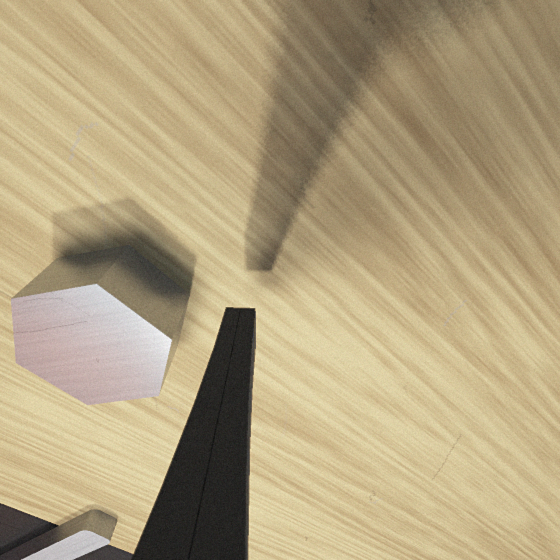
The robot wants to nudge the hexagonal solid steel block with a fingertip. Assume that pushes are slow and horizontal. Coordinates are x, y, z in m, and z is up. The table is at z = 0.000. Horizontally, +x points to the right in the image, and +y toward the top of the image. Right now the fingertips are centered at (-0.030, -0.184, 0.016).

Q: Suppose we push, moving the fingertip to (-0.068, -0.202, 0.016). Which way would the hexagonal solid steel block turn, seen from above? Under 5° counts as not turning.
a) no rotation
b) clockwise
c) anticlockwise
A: b

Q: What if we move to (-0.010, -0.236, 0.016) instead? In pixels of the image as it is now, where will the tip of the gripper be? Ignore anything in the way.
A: (308, 444)

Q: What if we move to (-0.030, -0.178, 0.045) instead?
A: (221, 397)
